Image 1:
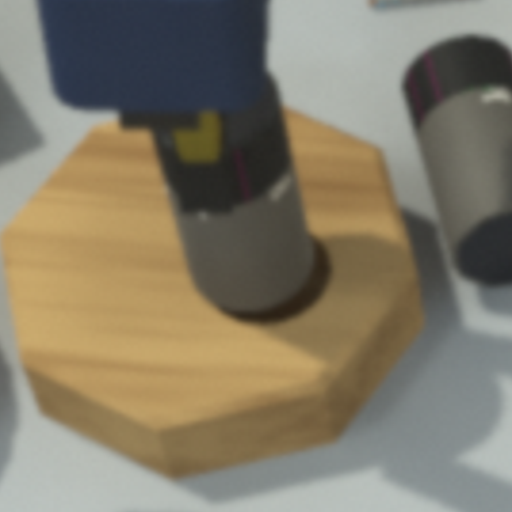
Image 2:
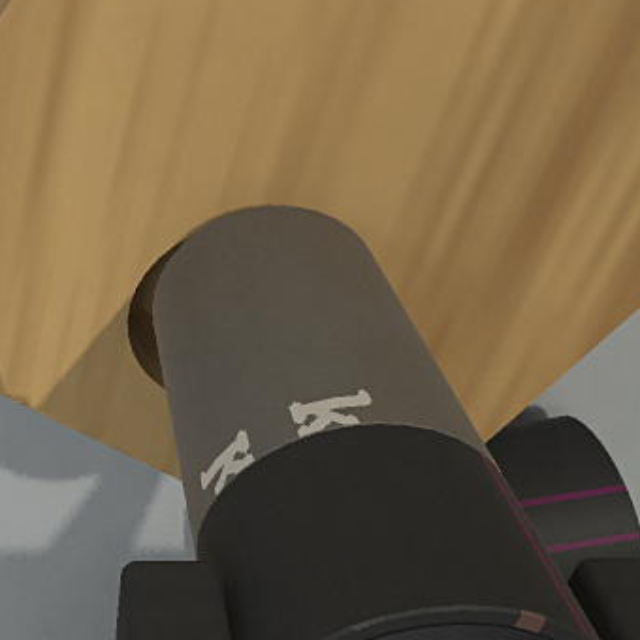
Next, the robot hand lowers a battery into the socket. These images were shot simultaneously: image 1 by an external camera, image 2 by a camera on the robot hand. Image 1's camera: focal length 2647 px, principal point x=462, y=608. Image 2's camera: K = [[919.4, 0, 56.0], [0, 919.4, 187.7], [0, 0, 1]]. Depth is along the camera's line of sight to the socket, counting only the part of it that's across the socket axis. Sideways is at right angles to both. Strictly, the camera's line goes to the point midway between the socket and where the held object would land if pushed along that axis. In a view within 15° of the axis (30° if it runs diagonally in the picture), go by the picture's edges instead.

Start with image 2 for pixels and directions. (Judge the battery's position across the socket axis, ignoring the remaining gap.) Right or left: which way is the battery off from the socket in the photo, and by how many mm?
Right, 3.3 mm
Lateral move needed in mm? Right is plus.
-3.3 mm
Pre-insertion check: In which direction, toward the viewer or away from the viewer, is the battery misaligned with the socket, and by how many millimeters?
Toward the viewer, 2.2 mm
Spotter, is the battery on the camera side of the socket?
Yes
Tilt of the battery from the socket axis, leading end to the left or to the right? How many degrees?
0 deg
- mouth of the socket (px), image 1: x=267, y=273
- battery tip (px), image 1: x=251, y=262
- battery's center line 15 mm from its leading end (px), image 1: x=240, y=216
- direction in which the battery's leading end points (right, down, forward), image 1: [0.08, 0.50, 0.86]
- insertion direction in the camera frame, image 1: [0.08, 0.50, 0.86]
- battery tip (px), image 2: x=265, y=302
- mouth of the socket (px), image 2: x=241, y=319
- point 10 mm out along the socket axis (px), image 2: x=259, y=375
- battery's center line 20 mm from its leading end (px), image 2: x=310, y=424
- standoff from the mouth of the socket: 1.1 mm
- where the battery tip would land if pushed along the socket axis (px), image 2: x=263, y=296
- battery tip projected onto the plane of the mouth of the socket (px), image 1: x=251, y=265
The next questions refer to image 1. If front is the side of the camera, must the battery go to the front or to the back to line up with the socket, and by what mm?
To the front, 2.9 mm.
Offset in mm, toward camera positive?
-2.9 mm
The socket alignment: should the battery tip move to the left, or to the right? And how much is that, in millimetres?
right, 2.7 mm
